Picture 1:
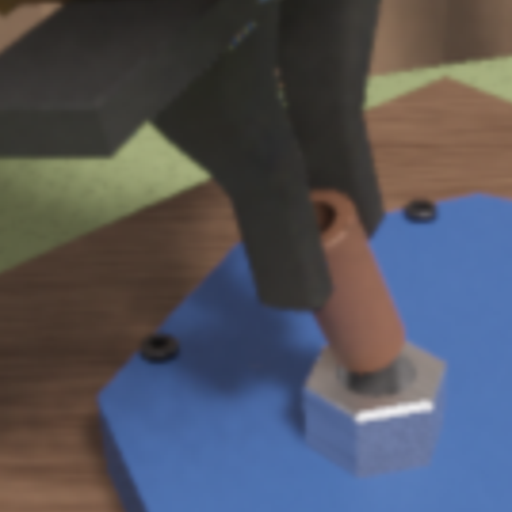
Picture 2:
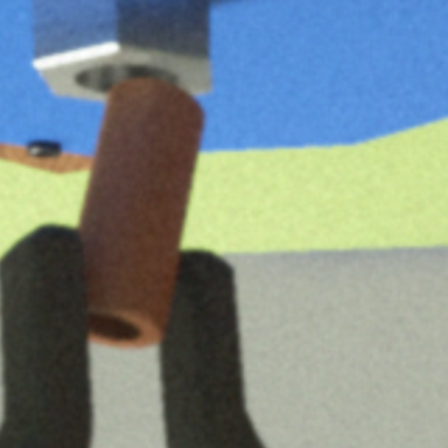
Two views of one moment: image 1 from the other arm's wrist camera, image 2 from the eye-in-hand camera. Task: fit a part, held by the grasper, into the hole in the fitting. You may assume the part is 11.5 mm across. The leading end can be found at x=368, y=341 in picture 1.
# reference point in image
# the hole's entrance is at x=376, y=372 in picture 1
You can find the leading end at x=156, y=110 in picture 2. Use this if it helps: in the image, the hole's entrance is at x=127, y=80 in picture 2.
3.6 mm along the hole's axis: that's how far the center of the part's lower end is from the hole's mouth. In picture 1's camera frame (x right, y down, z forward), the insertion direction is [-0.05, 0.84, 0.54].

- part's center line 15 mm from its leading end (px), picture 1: x=339, y=277
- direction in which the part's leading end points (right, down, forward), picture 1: [0.22, 0.63, 0.75]
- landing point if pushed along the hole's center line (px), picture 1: x=368, y=360
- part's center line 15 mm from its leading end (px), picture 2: x=131, y=225
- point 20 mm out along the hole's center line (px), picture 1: x=377, y=259

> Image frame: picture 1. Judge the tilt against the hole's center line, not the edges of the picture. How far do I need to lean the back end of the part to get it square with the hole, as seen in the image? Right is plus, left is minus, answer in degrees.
16°

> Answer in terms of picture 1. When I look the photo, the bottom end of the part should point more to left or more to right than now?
left

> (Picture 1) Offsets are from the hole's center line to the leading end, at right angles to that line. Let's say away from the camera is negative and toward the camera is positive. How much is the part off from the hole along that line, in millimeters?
-3 mm

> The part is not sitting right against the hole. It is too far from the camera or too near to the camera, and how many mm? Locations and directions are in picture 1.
Too far from the camera, by 3 mm.
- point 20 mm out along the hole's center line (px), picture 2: x=132, y=255
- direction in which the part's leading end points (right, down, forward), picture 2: [0.14, -0.93, 0.35]

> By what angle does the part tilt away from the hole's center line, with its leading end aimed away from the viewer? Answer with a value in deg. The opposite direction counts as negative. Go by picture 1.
16
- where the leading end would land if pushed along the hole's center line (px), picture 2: x=155, y=79

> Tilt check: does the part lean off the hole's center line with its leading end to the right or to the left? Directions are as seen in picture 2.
right

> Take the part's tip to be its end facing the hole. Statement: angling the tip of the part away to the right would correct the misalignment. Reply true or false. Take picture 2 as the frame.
false
